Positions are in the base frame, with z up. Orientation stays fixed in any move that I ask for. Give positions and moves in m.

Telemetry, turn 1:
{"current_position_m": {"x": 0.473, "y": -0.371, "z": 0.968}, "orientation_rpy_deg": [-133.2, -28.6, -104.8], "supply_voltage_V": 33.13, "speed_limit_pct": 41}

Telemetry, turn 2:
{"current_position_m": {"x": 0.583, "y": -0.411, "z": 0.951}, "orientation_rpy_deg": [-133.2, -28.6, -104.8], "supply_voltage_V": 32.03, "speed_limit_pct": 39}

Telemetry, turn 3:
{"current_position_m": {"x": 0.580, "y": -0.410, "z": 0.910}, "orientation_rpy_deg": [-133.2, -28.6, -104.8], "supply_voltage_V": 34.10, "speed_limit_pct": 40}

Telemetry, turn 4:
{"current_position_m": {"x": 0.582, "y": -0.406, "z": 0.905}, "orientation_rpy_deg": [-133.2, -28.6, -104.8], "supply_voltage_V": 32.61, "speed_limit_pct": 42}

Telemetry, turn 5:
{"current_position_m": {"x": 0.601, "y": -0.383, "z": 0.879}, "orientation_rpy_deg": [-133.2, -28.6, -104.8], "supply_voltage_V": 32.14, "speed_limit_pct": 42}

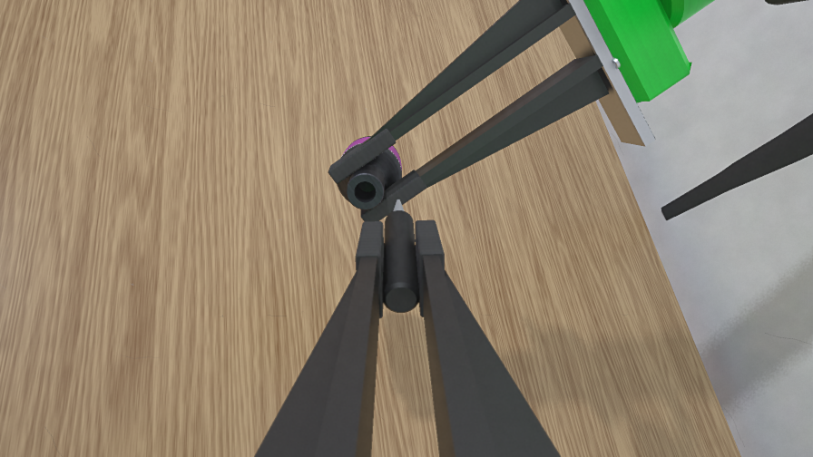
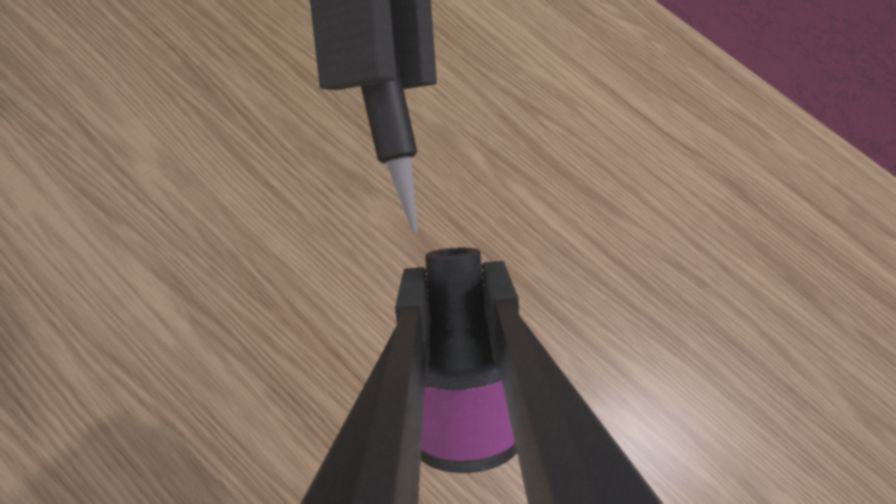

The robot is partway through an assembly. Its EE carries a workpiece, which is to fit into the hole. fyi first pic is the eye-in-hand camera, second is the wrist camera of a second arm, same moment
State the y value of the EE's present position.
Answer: -0.383
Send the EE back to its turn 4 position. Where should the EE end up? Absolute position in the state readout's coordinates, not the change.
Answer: {"x": 0.582, "y": -0.406, "z": 0.905}
